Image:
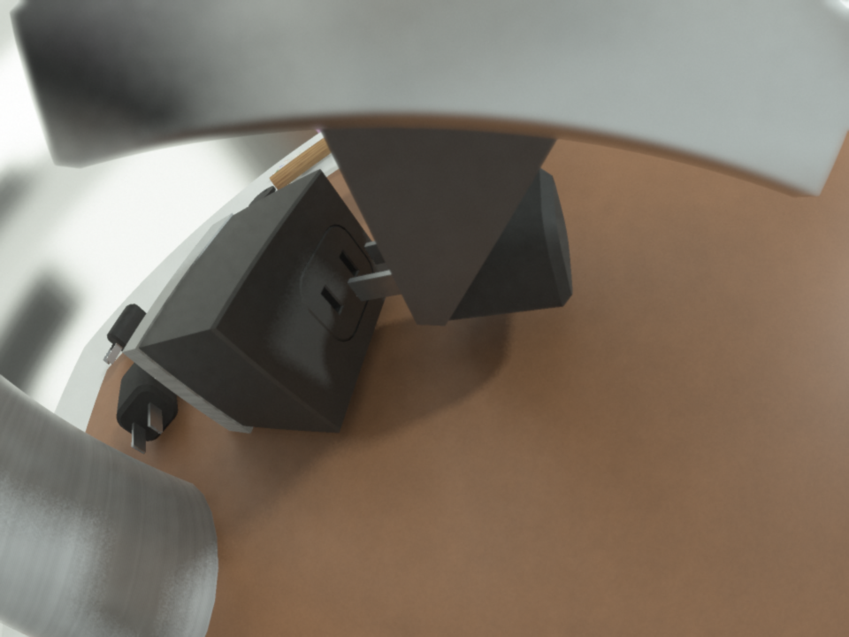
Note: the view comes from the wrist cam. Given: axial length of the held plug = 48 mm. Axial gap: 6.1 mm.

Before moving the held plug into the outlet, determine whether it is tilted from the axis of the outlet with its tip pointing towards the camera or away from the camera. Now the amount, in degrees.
1.4° towards
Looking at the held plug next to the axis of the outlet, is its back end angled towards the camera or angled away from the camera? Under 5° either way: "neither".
neither
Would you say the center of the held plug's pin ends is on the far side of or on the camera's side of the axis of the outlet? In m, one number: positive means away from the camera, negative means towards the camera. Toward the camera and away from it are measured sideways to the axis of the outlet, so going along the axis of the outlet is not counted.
+0.0014
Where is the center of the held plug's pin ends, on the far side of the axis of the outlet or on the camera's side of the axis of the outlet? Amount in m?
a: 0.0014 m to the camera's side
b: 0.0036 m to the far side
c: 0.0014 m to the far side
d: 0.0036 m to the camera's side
c
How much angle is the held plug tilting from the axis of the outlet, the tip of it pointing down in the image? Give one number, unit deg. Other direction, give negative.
-2.0
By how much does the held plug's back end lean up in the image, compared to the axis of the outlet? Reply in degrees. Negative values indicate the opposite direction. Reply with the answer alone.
-2.0
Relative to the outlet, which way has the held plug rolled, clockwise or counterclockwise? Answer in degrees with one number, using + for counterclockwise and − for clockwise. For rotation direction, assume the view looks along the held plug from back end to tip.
0.0
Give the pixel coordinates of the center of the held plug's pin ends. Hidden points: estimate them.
(362, 271)
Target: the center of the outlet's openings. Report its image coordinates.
(341, 281)
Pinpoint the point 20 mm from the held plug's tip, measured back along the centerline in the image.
(436, 256)
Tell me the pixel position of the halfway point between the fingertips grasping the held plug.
(433, 270)
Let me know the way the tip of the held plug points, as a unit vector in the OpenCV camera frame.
[-0.89, 0.11, 0.44]
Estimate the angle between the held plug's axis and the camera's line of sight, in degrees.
55.9
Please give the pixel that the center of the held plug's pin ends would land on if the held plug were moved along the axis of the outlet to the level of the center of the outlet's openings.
(343, 276)
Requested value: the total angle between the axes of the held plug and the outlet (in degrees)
2.4
